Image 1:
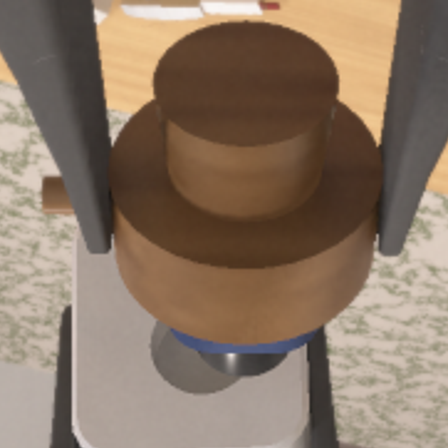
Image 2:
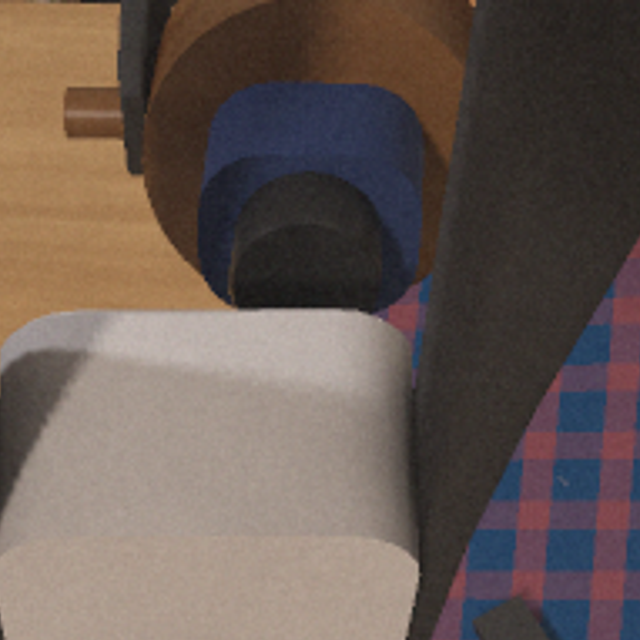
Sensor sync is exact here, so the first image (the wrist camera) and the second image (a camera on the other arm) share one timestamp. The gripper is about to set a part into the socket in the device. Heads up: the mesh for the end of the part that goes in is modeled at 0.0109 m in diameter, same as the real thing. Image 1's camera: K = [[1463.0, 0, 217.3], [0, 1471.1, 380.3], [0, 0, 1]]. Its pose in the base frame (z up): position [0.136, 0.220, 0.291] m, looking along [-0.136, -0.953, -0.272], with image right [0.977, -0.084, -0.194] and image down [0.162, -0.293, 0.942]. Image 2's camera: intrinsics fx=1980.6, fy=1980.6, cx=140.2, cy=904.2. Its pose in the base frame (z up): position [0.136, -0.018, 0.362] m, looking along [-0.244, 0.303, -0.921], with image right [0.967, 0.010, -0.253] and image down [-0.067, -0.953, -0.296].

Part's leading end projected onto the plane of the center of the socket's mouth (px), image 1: [248, 364]
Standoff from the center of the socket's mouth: 9 mm
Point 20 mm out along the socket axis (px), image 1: [184, 281]
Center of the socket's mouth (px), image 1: [202, 343]
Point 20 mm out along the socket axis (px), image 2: [229, 179]
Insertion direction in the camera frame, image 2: [-0.01, 0.95, -0.31]
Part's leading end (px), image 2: [304, 287]
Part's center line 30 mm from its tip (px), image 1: [245, 139]

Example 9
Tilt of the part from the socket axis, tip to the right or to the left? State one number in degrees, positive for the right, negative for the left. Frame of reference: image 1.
-8.5

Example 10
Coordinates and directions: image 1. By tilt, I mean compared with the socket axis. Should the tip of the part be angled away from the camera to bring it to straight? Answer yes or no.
yes

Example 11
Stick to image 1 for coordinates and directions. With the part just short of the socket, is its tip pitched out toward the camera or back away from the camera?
Out toward the camera
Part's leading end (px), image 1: [243, 340]

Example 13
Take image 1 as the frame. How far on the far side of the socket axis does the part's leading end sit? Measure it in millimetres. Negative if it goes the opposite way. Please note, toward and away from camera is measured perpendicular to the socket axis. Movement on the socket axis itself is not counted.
-4

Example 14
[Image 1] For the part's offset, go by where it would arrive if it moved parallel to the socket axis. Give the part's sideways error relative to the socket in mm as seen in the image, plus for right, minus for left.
+5 mm

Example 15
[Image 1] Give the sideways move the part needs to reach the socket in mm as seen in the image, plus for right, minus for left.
-5 mm
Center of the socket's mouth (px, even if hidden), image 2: [230, 415]
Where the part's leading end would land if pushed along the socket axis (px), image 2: [306, 393]
